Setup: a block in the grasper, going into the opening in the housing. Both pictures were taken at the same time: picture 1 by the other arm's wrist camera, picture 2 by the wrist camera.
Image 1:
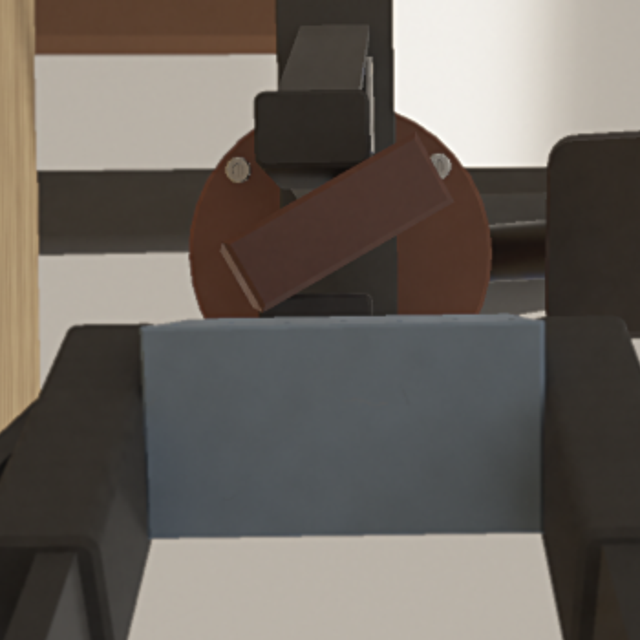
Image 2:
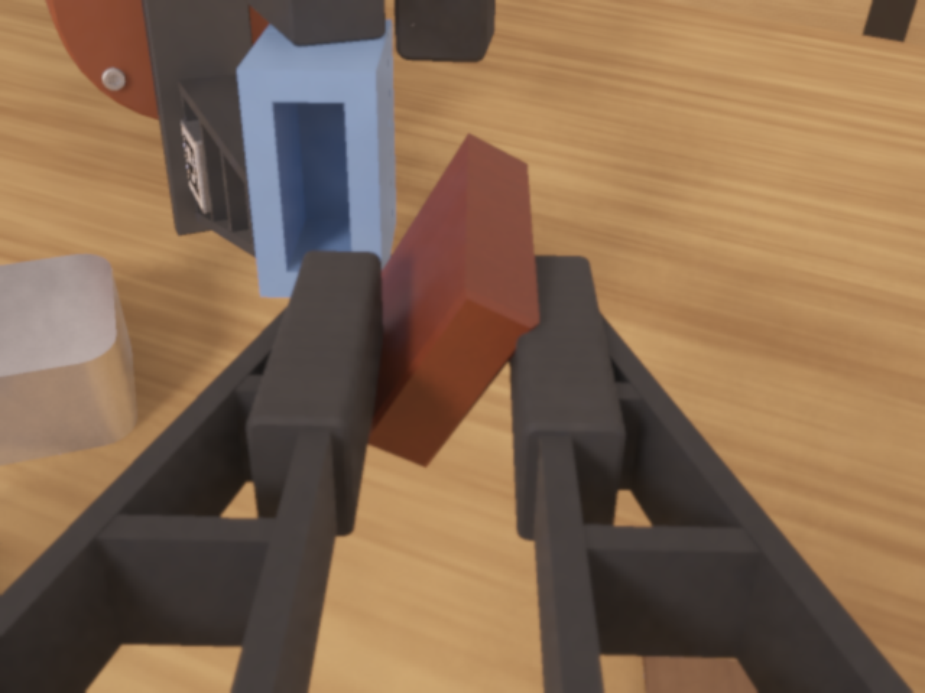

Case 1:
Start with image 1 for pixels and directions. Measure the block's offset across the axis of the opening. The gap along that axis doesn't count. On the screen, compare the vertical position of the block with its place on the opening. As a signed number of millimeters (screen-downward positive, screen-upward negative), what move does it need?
+18 mm
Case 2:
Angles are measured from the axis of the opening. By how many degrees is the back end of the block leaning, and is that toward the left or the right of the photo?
7°, toward the left.
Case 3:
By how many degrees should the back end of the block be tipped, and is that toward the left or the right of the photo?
7°, toward the right.
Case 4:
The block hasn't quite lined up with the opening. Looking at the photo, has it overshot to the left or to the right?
It has overshot to the left.
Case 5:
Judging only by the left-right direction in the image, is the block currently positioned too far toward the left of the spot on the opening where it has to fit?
Yes
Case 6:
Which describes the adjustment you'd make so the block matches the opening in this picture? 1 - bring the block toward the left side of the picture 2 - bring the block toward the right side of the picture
2
